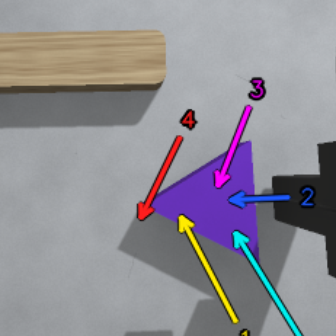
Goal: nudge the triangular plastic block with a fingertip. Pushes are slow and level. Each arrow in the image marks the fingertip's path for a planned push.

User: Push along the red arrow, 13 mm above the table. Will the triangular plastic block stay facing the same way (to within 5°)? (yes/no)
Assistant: no
